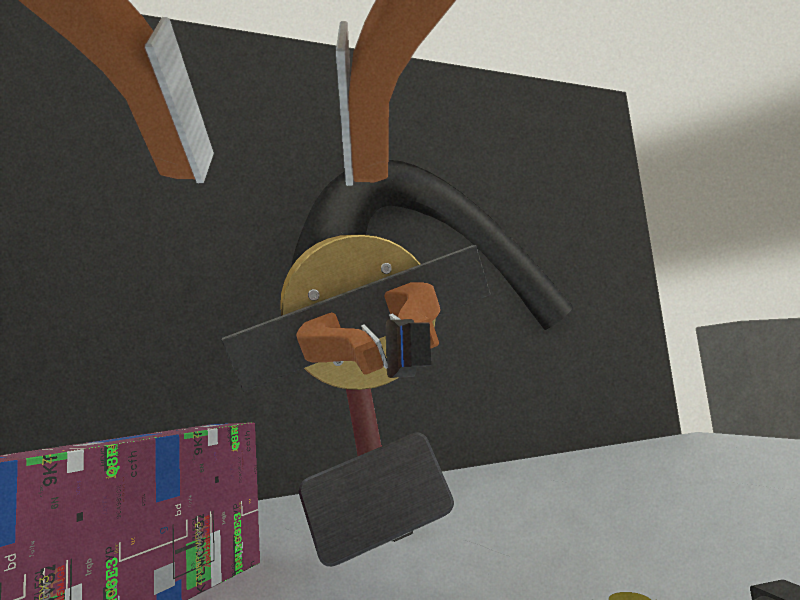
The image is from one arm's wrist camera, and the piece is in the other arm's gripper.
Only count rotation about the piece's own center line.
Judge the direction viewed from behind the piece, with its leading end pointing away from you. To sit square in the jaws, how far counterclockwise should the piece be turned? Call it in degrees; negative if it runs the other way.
-20
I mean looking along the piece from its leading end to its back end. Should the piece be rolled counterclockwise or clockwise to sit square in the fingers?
Counterclockwise
